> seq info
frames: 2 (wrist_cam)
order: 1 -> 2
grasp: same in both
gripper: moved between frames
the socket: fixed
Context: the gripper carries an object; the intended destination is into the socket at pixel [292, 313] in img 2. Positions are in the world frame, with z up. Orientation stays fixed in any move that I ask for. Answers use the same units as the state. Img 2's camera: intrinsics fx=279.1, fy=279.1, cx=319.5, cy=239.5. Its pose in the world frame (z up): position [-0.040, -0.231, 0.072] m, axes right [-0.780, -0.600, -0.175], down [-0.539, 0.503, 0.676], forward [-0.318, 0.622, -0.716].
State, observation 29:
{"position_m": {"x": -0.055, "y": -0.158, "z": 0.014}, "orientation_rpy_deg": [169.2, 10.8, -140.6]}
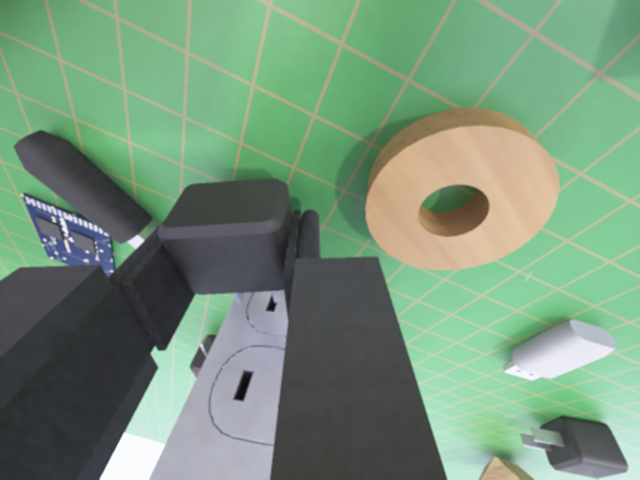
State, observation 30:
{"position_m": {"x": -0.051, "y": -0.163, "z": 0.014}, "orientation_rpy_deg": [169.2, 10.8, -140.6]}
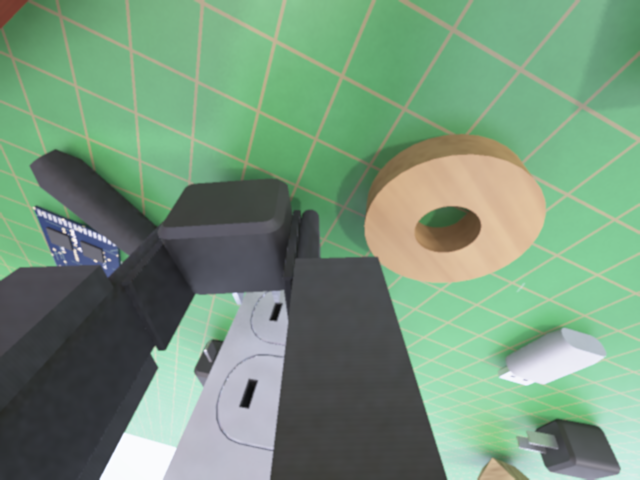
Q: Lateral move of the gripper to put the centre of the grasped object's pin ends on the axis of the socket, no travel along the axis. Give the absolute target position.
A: {"x": -0.059, "y": -0.170, "z": 0.013}

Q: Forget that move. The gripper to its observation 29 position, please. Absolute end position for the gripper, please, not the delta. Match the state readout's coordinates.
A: {"x": -0.055, "y": -0.158, "z": 0.014}

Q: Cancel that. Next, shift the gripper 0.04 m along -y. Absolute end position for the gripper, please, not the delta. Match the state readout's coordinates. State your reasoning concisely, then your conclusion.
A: Now at {"x": -0.051, "y": -0.163, "z": 0.014}
Move by {"x": 0.000, "y": -0.040, "z": 0.000}
x: -0.051 + 0.000 = -0.051
y: -0.163 - 0.040 = -0.203
z: 0.014 + 0.000 = 0.014
=> {"x": -0.051, "y": -0.203, "z": 0.014}
